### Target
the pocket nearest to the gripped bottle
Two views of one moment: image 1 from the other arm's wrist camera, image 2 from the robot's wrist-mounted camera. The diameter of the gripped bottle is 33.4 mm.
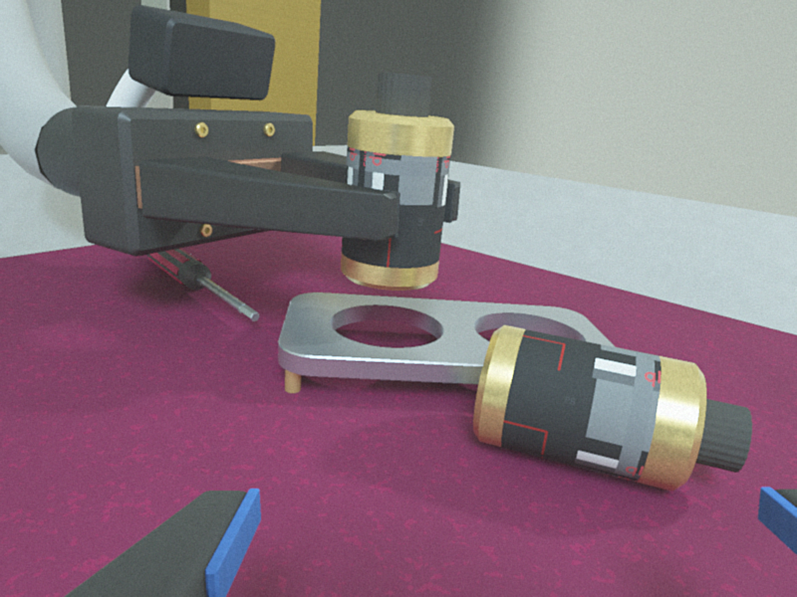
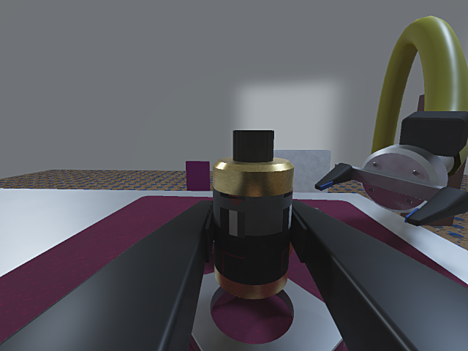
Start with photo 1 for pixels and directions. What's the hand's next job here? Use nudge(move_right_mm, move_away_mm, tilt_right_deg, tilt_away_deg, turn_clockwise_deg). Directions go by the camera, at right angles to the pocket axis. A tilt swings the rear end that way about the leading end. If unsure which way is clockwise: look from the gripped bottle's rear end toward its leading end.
nudge(1.0, -1.6, 0, 0, 0)
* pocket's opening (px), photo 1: (387, 324)
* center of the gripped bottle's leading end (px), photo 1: (388, 276)
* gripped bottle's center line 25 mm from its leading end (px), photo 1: (394, 205)
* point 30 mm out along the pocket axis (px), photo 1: (394, 242)
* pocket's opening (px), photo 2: (251, 303)
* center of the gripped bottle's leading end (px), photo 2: (250, 274)
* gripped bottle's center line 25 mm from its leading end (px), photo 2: (251, 224)
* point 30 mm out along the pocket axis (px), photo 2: (252, 247)
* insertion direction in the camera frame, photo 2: [0.00, 0.98, 0.19]
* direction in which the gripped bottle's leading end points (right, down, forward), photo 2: [0.00, 0.98, 0.19]
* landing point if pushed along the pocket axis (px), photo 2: (249, 306)
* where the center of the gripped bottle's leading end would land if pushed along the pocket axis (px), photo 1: (384, 322)
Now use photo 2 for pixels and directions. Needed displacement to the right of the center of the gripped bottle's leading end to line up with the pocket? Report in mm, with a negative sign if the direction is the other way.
1
